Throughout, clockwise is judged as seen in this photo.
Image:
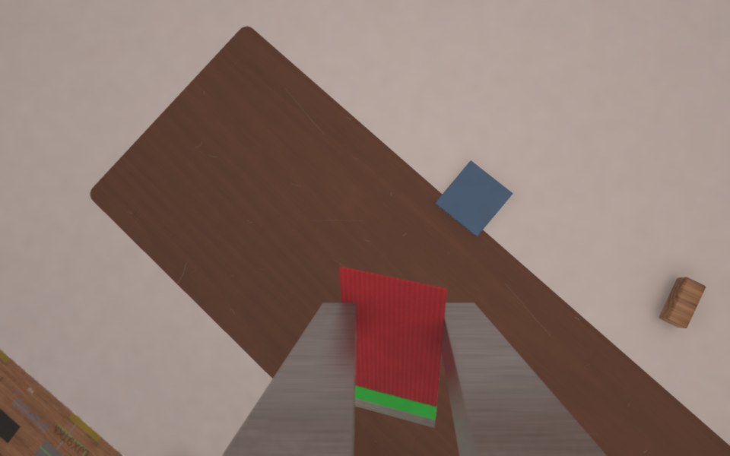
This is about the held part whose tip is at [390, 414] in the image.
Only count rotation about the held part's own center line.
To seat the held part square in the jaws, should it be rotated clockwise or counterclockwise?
Counterclockwise
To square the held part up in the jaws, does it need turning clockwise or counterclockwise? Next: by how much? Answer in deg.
Counterclockwise, 19 degrees
